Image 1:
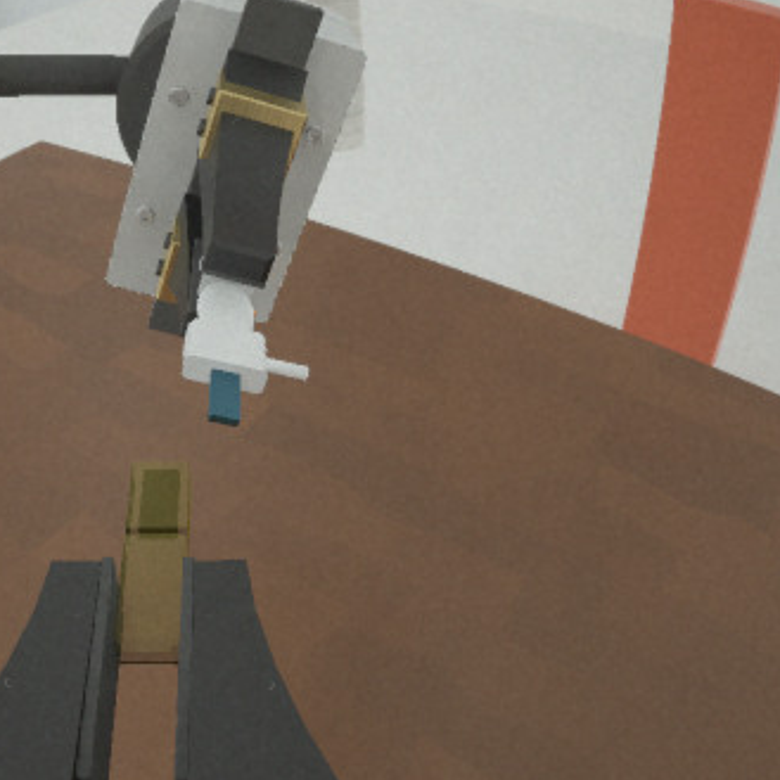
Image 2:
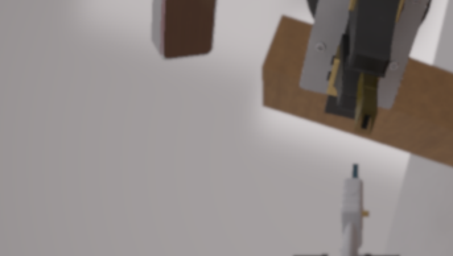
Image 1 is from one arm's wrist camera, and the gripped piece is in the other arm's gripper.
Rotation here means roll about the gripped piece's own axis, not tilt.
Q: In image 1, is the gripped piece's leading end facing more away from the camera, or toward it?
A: toward

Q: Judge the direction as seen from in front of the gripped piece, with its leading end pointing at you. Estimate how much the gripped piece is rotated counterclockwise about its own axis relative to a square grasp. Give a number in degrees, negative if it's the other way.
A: 2
